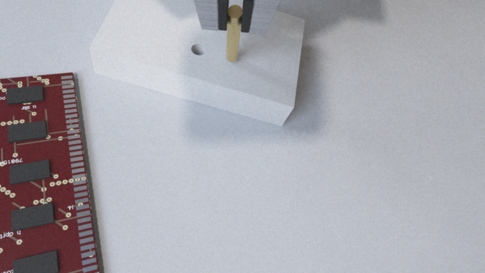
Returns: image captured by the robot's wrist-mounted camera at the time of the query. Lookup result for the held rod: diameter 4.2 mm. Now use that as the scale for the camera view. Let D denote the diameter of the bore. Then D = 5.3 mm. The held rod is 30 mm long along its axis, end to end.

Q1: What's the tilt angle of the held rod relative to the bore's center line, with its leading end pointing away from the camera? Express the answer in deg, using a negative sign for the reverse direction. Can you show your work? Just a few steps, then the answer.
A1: If it were straight, the held rod would be seen about 42° from end-on
It's seen about 24° from end-on
Its top leans 42 - 24 = 18° nearer to the camera, so its leading end points further from the camera
Answer: 18
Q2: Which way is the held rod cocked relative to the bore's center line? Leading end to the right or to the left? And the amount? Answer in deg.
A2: right, 7 degrees
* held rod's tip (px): (231, 56)
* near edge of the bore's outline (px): (196, 54)
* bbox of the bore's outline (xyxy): [191, 44, 205, 55]
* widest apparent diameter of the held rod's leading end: 12 px
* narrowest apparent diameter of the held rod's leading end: 11 px
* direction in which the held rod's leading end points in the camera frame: [-0.06, 0.21, 0.98]
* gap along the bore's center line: 1.9 mm
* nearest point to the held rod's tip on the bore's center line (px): (199, 46)
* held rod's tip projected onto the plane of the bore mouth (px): (230, 60)
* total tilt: 19 degrees
